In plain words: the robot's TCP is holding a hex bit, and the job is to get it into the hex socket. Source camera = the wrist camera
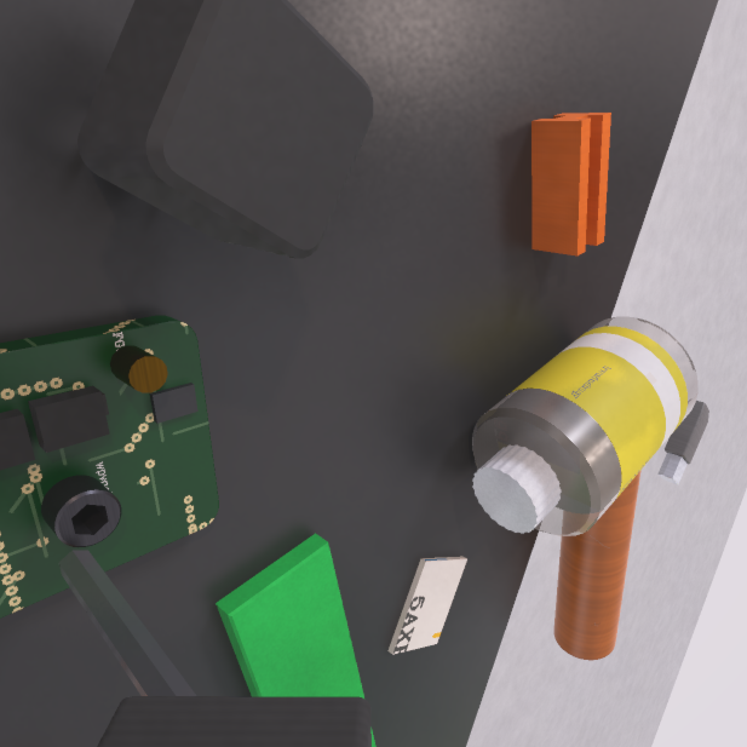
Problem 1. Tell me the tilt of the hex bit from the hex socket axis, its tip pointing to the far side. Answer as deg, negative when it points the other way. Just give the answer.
-4

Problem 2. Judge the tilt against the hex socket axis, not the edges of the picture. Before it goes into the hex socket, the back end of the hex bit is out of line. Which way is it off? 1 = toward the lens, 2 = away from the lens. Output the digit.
2

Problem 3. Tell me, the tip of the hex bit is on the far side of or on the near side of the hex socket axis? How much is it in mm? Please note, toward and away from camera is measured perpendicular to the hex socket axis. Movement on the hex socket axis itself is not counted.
far side, 3.5 mm

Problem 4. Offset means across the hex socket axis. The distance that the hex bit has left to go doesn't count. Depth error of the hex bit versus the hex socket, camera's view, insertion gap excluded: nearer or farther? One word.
farther
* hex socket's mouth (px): (90, 519)
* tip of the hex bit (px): (74, 561)
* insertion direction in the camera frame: [-0.73, -0.28, 0.63]
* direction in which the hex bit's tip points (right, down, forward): [-0.72, -0.35, 0.60]
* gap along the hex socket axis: 1.7 mm
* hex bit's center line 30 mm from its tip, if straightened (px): (161, 670)
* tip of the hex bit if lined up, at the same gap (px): (94, 524)
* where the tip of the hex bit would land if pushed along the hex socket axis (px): (70, 556)
